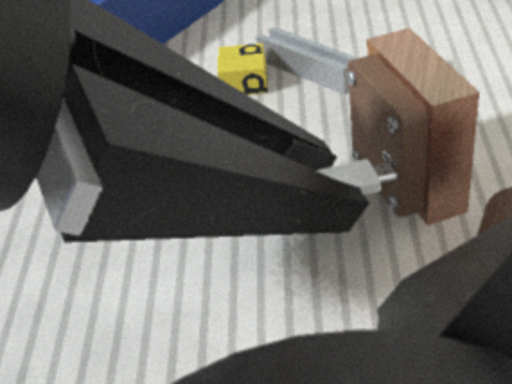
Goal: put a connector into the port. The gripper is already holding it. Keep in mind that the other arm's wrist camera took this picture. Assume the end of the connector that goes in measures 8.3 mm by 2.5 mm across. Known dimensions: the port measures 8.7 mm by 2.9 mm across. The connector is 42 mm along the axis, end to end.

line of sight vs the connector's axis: 75°

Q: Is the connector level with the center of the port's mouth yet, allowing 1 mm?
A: yes

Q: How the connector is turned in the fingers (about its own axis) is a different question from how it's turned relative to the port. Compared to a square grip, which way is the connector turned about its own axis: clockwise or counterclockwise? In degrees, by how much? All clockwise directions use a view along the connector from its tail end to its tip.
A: Unclear from this view: probably between 22° clockwise and 12° counterclockwise. I'd look again from closer, or from another side.

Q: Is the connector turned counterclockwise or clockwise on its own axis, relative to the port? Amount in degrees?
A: Hard to tell from this view: somewhere between 21° clockwise and 13° counterclockwise. A closer look or another angle would help.
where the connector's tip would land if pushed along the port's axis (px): (394, 169)
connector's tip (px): (393, 170)

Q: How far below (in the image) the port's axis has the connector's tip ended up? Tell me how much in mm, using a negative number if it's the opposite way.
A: +4

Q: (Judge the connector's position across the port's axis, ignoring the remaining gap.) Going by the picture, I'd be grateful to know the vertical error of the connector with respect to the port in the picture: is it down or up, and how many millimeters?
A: Down, 4 mm

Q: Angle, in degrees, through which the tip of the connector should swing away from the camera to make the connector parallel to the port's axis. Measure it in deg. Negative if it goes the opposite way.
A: +5

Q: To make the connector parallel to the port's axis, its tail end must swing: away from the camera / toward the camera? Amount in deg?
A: toward, 5°
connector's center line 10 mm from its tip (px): (365, 176)
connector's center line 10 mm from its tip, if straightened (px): (366, 178)

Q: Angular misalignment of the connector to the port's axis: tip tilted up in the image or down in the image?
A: down
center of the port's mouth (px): (388, 160)

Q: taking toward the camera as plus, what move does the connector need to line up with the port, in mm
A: -3 mm
